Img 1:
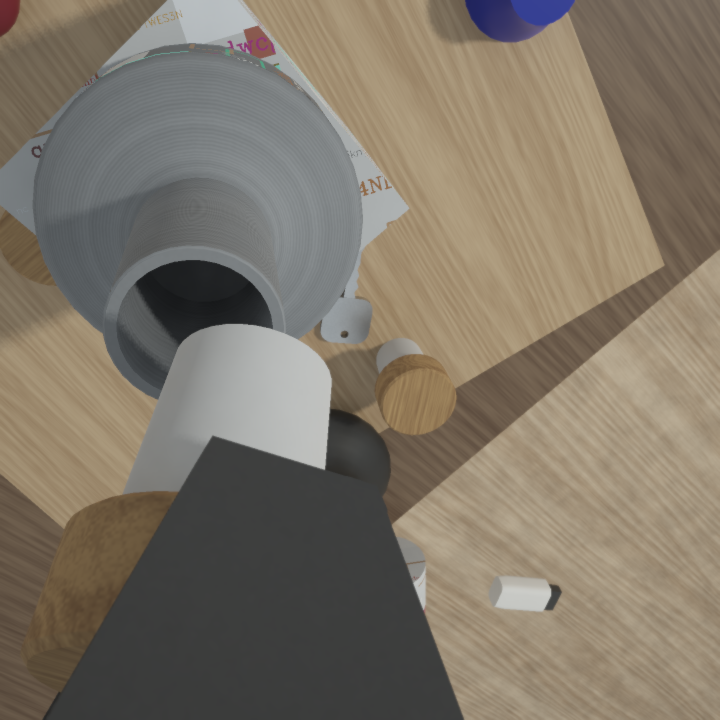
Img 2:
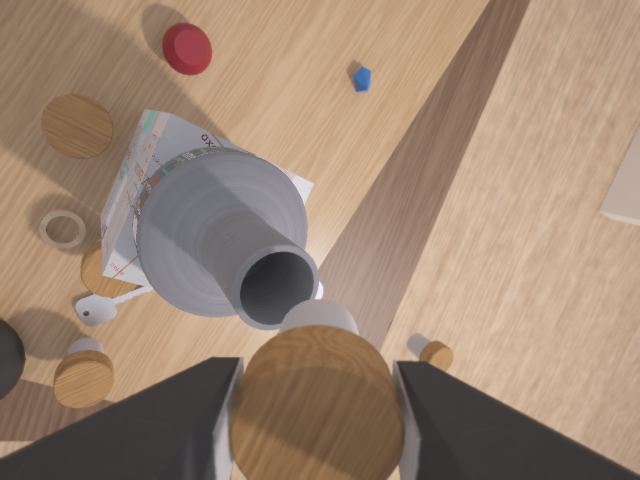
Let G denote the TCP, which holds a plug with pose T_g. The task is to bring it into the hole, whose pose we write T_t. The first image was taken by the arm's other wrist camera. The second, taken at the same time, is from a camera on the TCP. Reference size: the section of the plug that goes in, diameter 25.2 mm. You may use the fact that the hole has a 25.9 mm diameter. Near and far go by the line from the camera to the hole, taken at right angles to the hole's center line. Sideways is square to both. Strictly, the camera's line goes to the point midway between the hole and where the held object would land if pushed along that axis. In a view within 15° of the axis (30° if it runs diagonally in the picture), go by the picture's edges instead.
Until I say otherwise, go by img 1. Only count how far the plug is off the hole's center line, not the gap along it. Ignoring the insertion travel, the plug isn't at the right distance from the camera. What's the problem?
It's too close to the camera.

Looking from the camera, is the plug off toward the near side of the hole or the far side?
Near side

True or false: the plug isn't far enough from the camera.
True

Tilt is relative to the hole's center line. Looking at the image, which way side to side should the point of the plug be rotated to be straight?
Left

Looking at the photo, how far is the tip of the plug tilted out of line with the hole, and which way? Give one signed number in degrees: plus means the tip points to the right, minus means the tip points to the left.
11°

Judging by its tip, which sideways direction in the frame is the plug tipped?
Right

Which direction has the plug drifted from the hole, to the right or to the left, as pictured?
It has drifted to the right.

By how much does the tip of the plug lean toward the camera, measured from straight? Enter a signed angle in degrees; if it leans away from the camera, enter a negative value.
25°

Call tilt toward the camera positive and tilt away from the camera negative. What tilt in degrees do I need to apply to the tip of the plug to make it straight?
-25°
